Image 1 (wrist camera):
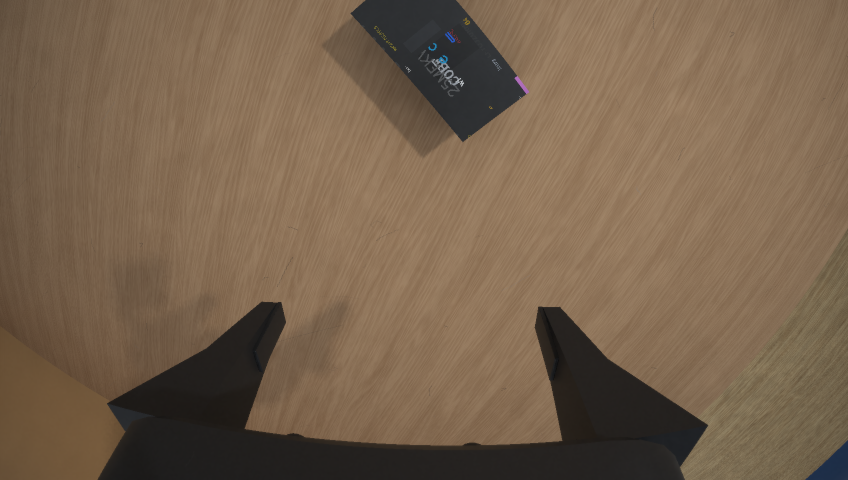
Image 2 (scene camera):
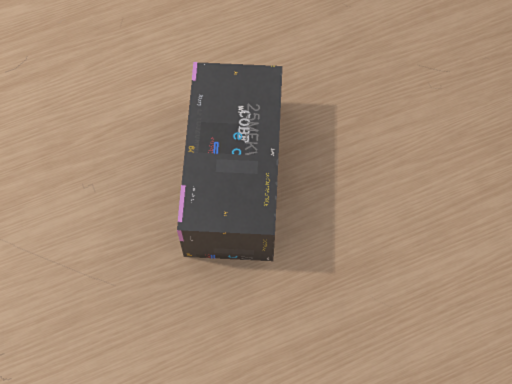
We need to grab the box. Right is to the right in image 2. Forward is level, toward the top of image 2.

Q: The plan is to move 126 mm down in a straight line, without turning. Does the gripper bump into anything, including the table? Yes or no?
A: No
